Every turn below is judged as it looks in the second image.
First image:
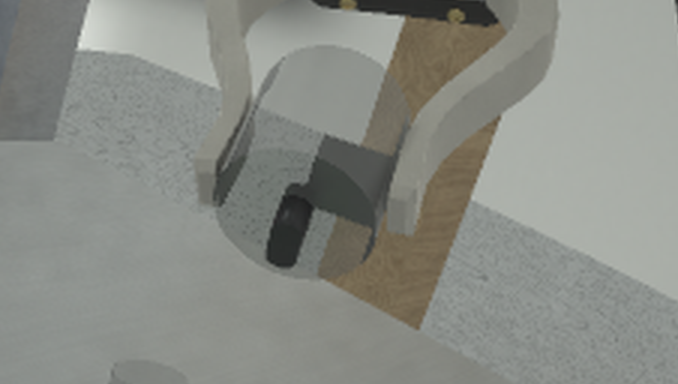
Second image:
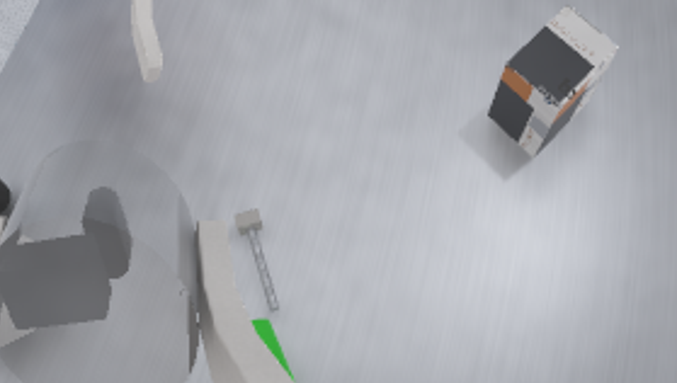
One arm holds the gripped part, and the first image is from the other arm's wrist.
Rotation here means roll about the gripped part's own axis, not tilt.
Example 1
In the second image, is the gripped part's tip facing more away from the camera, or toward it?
away

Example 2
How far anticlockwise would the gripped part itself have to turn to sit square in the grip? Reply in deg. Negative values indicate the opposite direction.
-14.2
